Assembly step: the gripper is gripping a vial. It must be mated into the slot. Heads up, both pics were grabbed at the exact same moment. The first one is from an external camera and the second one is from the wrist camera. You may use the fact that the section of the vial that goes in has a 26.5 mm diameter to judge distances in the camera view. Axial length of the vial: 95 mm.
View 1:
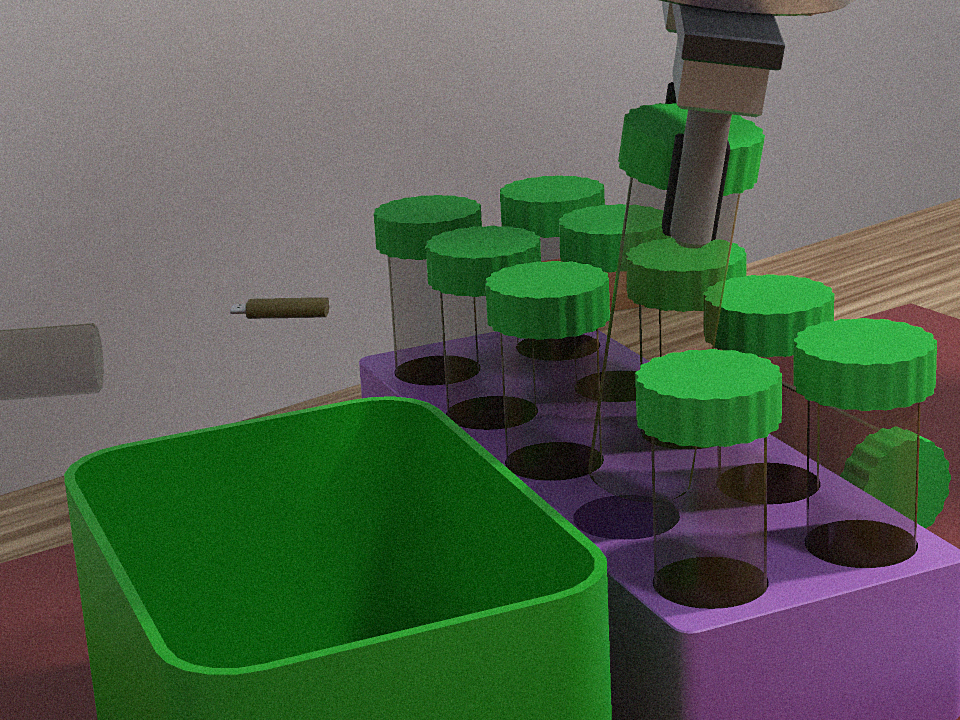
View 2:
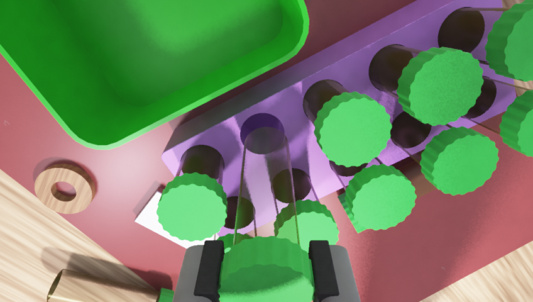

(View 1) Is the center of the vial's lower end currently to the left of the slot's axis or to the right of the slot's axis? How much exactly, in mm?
Right, 3.5 mm

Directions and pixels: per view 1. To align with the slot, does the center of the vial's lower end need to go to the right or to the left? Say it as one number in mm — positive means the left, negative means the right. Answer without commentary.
3.5

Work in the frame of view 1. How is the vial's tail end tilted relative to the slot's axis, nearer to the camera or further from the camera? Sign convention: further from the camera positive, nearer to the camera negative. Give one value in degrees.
-5.0

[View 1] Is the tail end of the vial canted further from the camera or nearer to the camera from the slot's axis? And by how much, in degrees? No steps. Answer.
Nearer, 5.0°

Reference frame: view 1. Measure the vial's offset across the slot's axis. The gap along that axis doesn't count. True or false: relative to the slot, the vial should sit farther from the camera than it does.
False

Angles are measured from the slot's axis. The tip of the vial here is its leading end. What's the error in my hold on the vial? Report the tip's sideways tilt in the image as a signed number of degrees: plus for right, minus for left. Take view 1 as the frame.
-9.0°

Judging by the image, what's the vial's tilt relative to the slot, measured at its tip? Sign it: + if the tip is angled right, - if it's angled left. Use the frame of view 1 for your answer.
-9.0°
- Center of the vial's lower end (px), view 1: x=639, y=479
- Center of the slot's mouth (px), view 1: x=626, y=516
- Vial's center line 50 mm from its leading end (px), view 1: x=667, y=300
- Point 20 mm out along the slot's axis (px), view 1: x=624, y=444
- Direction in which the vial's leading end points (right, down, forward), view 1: [-0.10, 0.90, 0.43]
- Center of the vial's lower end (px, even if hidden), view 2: x=266, y=145
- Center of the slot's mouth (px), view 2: x=262, y=134
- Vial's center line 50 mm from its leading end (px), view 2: x=266, y=203
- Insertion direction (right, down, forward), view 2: [-0.09, -0.41, 0.91]
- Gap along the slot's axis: 9.7 mm
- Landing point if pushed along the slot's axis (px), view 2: x=265, y=139
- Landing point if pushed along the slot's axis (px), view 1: x=639, y=513
